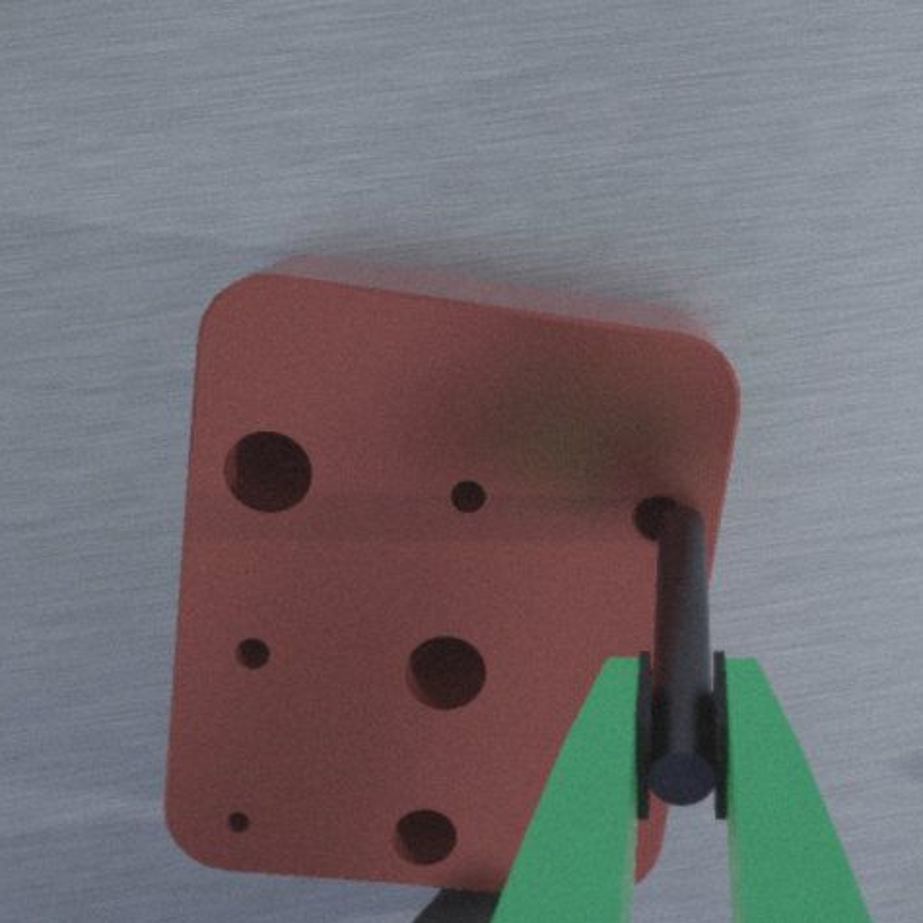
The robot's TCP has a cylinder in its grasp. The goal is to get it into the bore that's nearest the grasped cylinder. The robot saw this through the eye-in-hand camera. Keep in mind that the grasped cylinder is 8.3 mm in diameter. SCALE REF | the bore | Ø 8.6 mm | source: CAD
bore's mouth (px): [658, 520]
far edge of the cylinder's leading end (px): [687, 546]
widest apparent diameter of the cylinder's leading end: 47 px
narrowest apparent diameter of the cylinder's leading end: 41 px
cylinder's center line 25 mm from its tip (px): [682, 606]
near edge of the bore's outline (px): [653, 498]
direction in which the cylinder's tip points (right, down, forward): [0.00, -0.37, 0.93]
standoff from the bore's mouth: 0.002 m
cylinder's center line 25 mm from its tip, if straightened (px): [697, 582]
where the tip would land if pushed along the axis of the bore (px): [680, 522]
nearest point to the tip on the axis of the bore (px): [660, 525]
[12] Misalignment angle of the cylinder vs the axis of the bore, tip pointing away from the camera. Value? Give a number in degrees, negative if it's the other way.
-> -7.6
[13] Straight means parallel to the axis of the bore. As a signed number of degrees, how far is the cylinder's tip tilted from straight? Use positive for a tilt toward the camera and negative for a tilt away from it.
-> +7.6°
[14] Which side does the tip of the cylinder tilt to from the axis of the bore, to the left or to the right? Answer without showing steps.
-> right
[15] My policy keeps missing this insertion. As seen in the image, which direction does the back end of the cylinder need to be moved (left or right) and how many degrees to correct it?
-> Right, 7.5 degrees
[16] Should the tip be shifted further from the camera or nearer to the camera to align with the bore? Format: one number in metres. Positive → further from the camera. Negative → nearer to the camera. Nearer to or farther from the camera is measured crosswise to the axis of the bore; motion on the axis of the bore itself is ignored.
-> -0.001
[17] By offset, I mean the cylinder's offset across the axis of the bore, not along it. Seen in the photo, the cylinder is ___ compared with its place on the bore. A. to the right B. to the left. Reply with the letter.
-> A
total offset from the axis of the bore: 0.004 m
